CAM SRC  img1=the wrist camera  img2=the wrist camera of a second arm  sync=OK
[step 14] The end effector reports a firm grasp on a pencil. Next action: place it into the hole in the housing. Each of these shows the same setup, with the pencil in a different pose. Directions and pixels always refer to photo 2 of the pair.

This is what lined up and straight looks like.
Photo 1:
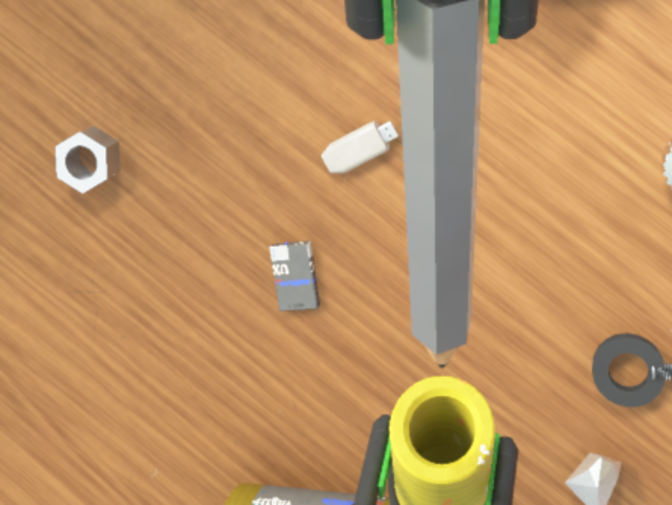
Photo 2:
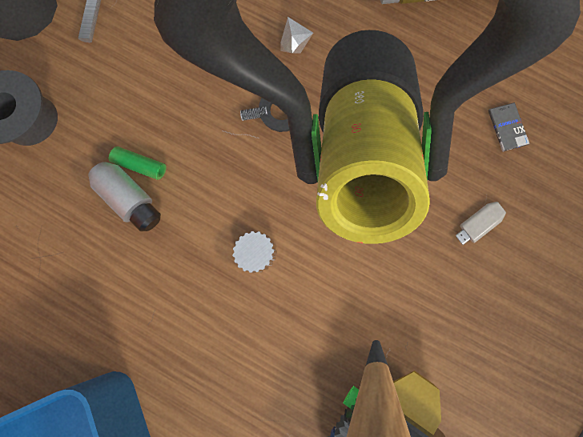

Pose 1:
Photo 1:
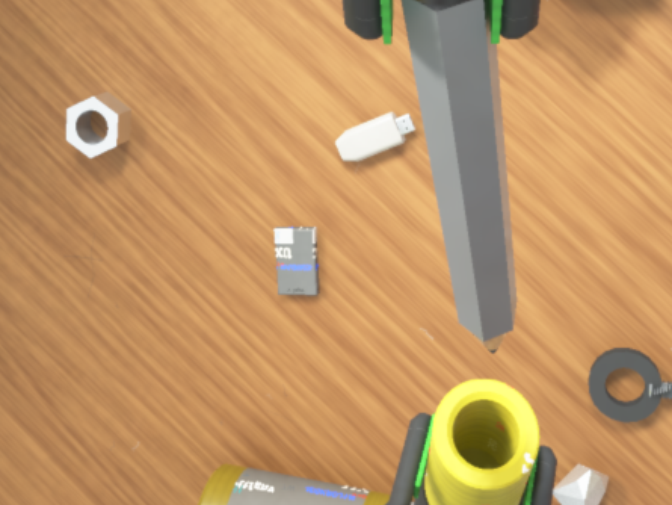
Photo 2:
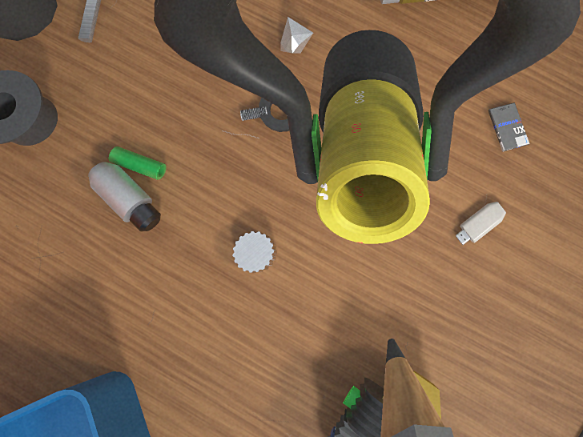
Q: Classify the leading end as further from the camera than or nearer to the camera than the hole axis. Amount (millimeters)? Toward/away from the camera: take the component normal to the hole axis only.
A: Further, 4 mm
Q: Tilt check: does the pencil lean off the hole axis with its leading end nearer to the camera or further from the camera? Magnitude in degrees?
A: Further, 3°
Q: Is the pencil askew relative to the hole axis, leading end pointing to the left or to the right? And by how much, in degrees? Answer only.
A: Left, 9°
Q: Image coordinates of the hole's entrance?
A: [373, 206]
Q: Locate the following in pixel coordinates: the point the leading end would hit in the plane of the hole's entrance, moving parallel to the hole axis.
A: [385, 222]
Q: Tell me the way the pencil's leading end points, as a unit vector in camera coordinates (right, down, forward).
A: [-0.18, -0.55, 0.82]

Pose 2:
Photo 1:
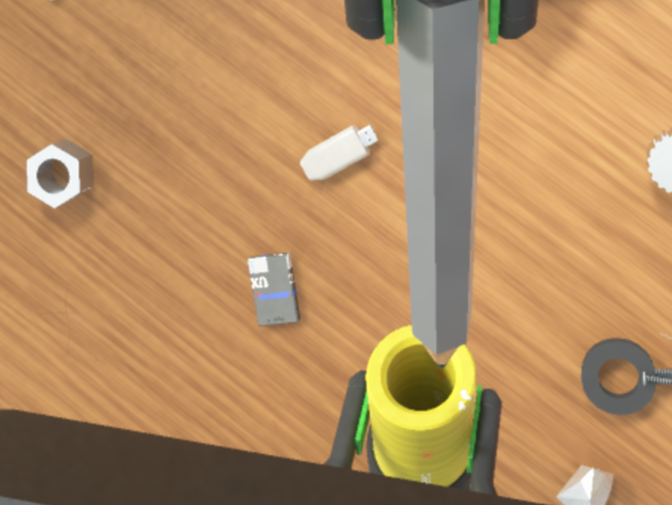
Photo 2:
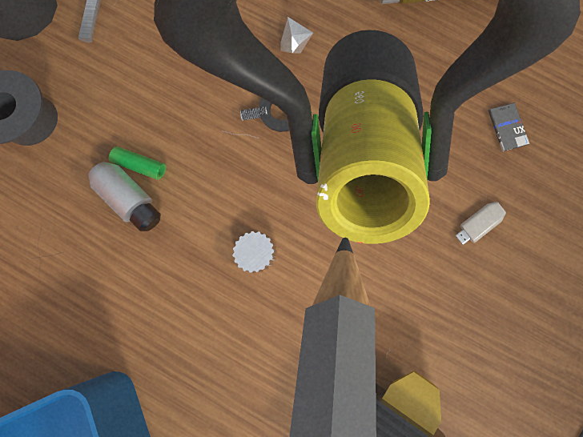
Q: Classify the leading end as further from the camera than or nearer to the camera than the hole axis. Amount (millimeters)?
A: Nearer, 3 mm
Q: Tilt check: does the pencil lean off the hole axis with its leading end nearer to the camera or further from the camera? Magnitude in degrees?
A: Further, 3°
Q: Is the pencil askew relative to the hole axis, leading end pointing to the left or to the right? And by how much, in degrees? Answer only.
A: Right, 1°
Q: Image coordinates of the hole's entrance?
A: [373, 206]
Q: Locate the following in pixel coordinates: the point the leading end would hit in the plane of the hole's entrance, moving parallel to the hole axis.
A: [347, 192]
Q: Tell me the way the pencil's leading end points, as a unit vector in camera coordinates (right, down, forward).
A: [-0.02, -0.56, 0.83]

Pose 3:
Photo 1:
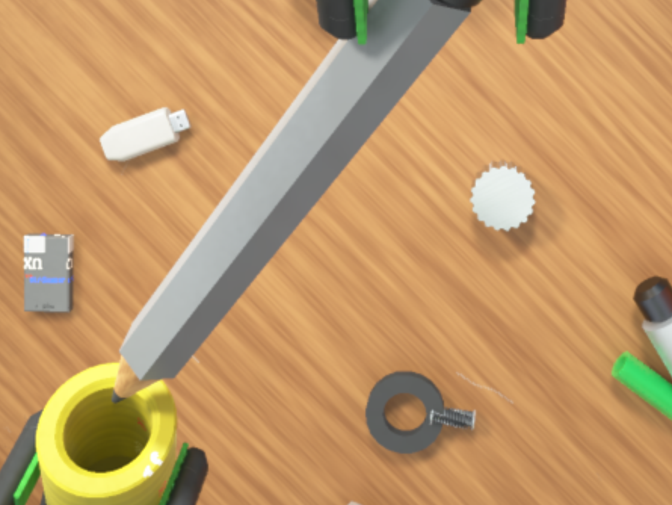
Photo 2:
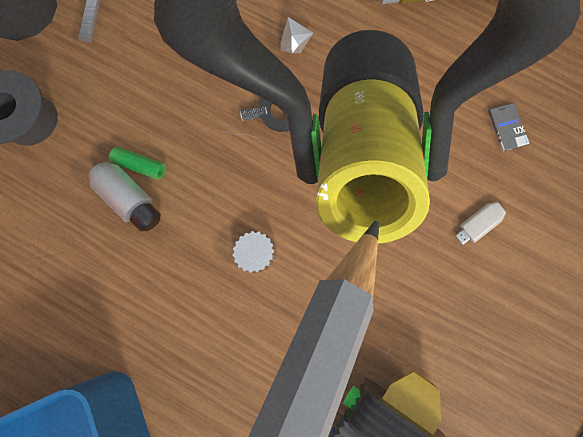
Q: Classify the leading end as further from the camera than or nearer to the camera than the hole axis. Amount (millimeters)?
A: Further, 4 mm
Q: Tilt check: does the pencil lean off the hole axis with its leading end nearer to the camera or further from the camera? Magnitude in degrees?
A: Nearer, 9°
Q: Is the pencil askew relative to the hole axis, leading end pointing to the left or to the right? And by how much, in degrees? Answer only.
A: Right, 20°
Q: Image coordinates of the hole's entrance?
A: [373, 206]
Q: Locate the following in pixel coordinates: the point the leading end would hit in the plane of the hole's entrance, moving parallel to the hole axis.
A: [376, 221]
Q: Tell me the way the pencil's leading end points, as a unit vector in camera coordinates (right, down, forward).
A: [0.31, -0.69, 0.65]

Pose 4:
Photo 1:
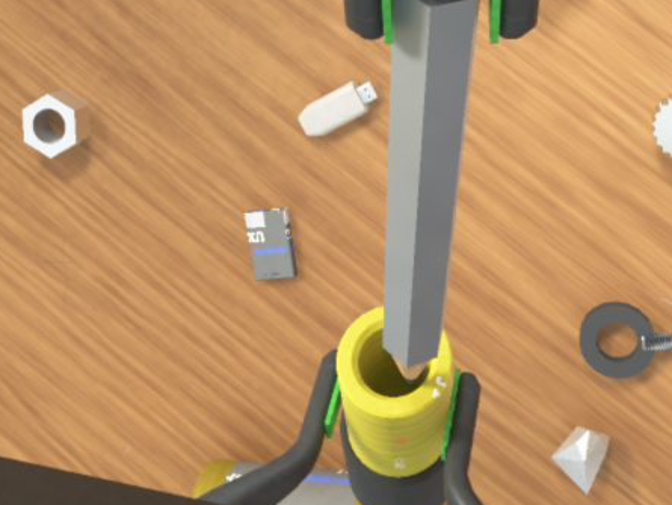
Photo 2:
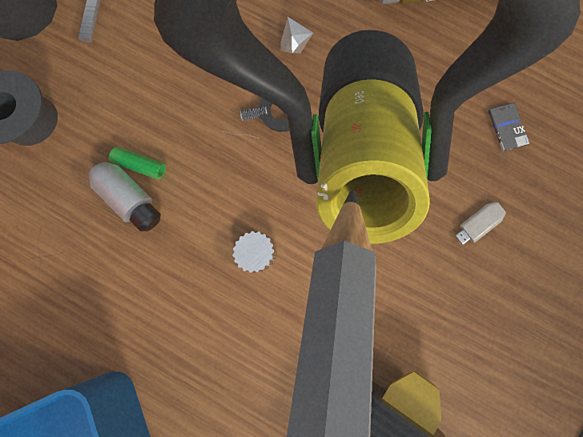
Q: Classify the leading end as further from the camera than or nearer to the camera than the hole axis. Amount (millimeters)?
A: Nearer, 3 mm
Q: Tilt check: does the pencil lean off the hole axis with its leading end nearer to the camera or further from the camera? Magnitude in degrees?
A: Nearer, 2°
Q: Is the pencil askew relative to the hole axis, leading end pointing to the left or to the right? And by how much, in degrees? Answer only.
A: Right, 3°
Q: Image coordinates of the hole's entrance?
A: [373, 206]
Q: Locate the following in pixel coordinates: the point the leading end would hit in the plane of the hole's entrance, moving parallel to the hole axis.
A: [352, 191]
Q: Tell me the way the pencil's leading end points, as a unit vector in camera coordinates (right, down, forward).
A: [0.02, -0.64, 0.77]

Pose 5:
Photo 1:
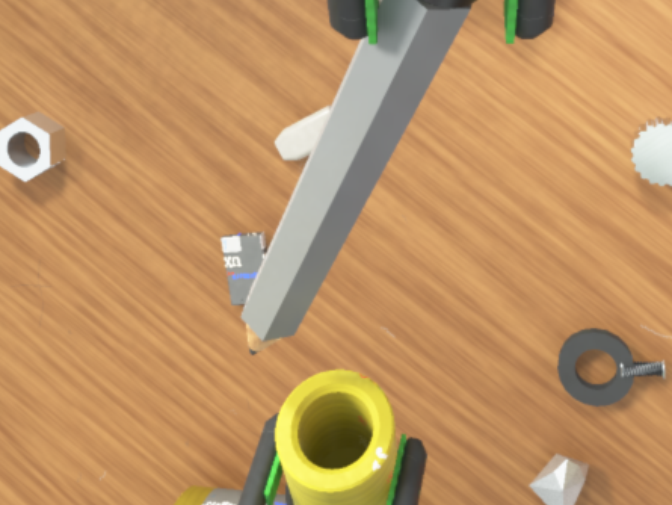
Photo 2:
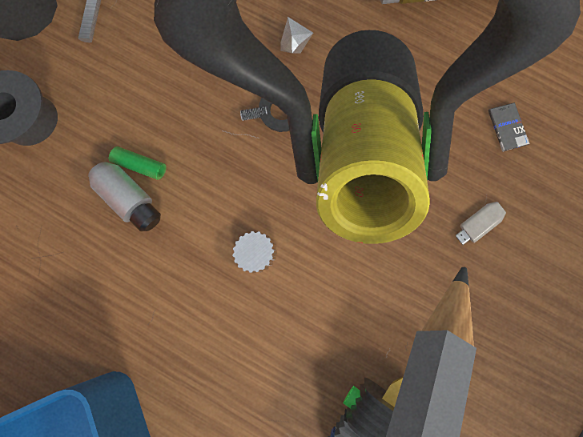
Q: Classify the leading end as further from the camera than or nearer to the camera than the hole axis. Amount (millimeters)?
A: Further, 8 mm
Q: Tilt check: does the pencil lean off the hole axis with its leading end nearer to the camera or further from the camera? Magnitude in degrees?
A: Nearer, 1°
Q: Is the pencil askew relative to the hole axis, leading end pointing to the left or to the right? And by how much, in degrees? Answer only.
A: Right, 20°
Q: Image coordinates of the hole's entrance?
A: [373, 206]
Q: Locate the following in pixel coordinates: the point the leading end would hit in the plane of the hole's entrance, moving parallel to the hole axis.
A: [456, 228]
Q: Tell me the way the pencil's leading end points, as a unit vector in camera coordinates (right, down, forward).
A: [0.31, -0.63, 0.72]
